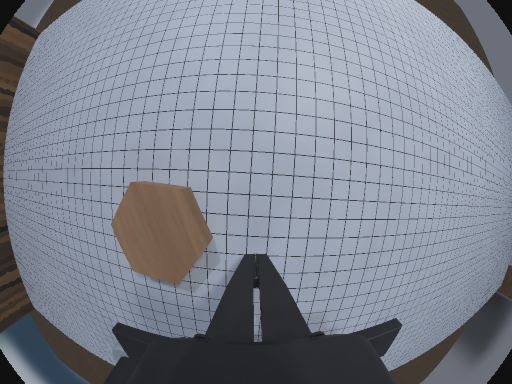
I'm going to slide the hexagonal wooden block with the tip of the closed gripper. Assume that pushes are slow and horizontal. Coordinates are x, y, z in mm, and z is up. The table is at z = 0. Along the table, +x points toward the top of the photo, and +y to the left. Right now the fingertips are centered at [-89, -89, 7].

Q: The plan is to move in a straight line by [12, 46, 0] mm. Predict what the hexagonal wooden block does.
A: It slides along with almost no turn.
